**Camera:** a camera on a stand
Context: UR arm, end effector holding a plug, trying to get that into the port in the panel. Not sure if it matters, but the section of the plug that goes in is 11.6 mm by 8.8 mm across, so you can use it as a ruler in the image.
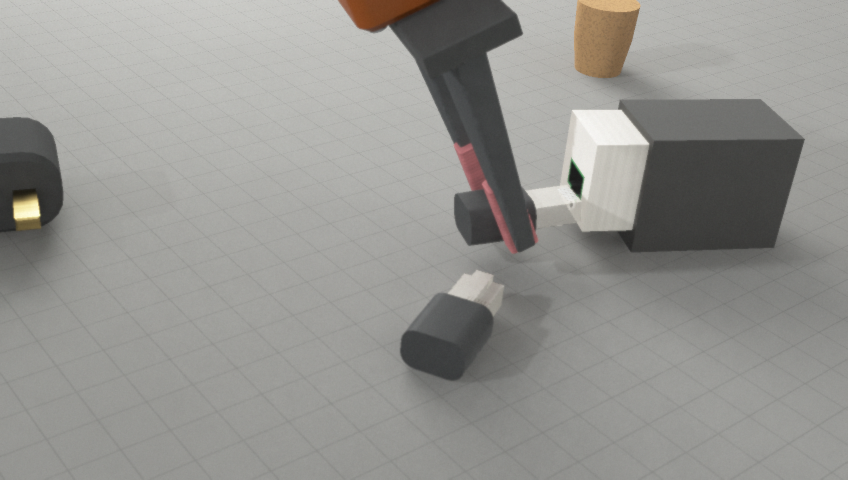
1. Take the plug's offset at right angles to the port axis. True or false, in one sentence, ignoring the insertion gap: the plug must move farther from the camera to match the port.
True, it must move farther from the camera.

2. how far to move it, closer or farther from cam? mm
farther, 8.7 mm

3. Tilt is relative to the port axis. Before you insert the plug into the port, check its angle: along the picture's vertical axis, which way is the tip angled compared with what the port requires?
Up

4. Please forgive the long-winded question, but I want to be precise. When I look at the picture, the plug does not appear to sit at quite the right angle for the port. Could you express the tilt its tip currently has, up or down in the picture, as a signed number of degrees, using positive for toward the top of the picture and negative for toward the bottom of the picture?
+6.7°

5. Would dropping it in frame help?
No

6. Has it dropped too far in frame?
Yes

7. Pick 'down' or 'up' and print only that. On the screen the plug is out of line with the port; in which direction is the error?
down
